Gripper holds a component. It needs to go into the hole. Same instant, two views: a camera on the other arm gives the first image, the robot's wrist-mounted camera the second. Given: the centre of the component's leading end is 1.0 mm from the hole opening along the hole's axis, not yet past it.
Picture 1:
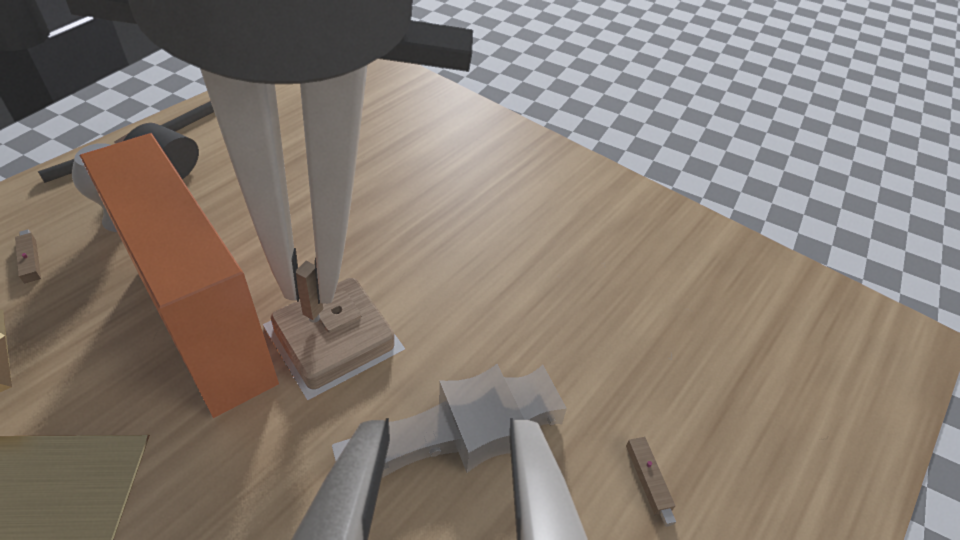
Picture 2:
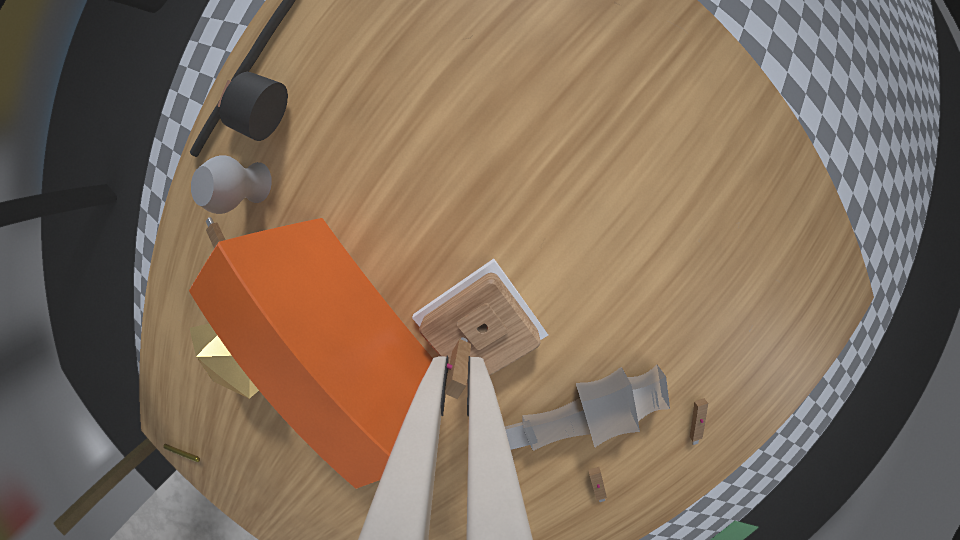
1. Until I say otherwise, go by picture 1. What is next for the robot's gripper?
Twist the component 26.1 deg clockwise, as seen from its back end. Move the component 9.4 mm right and 3.5 mm to the far side. Then push it straight in.
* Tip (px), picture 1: (314, 318)
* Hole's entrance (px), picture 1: (336, 309)
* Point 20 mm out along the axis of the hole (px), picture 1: (333, 280)
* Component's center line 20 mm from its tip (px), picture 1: (309, 289)
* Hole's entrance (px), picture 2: (482, 328)
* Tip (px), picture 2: (462, 341)
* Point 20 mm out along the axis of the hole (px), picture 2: (480, 354)
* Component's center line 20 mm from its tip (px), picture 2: (458, 368)
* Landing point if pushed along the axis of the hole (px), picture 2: (462, 340)
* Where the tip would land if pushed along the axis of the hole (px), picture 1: (314, 319)
